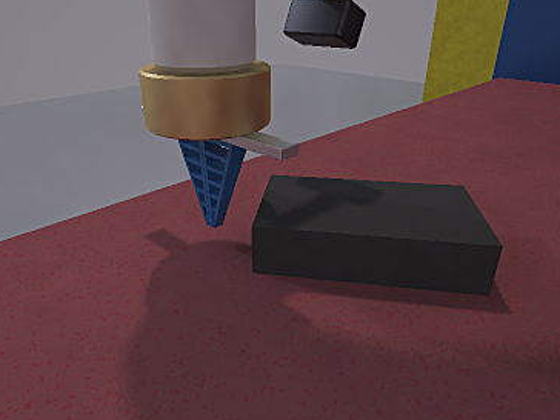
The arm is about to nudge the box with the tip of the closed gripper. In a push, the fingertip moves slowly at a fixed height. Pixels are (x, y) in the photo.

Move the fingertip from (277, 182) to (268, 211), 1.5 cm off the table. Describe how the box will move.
It slides, and turns counterclockwise by about 20° (seen from above).
